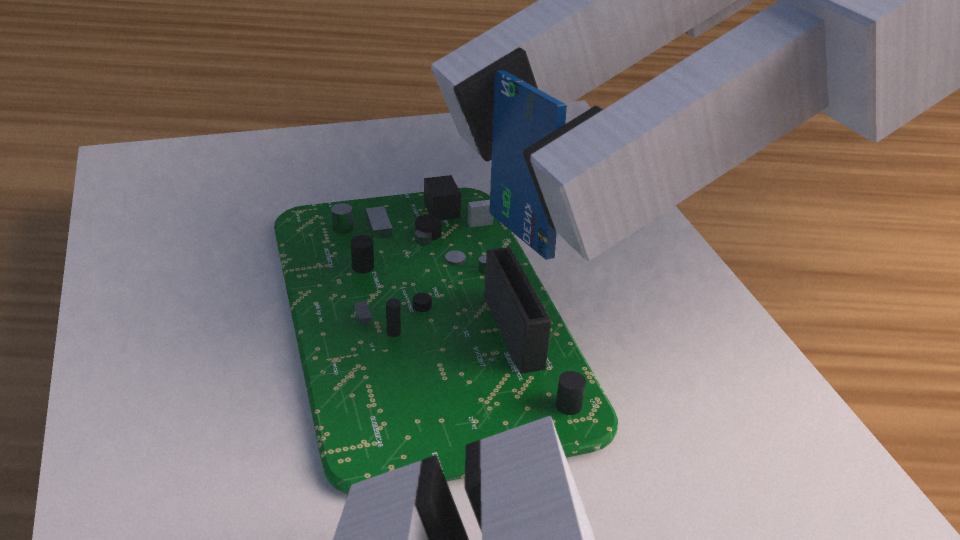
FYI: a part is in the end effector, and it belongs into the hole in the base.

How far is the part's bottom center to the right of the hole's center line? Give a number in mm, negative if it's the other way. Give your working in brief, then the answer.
Bottom at (520, 235), hole at (517, 282)
Gap along the axis ≈ 12.2 mm
Pushed straight in, it lands at (516, 281)
Its miss has a component of 1.3 px to the left
Scale that way ≈ 4.59 px/mm
Offset = 1.3 / 4.59 = 0.3 mm
So: -0.3
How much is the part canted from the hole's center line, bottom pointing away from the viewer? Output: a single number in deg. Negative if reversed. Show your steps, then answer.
If it were straight, the part would be seen about 56° from end-on
It's seen about 64° from end-on
Its rear end leans 64 - 56 = 8° away from the viewer, so its bottom points toward the viewer
So: -8
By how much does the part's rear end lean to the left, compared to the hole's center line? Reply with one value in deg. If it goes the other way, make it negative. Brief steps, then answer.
Bottom at (520, 235)
30 mm back along its center line: (528, 96)
If it were straight, that would be at (531, 104)
The difference has a component of 3.9 px to the left
At about 5.2 px/mm, that's 3.9 / 5.2 = 0.8 mm
Its rear end leans asin(0.8 / 30) = 2° that way, so its bottom points to the right
So: 2
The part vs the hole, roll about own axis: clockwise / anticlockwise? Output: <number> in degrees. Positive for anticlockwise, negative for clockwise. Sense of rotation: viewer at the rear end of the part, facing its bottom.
11
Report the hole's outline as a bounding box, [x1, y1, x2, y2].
[493, 249, 544, 319]
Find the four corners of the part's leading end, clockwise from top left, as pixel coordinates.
(489, 213), (497, 212), (554, 258), (545, 260)
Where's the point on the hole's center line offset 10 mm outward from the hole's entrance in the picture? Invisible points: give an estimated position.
(520, 245)
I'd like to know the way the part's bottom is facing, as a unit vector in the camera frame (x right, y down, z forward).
[-0.03, 0.88, 0.48]
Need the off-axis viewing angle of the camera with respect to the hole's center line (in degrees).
53 degrees
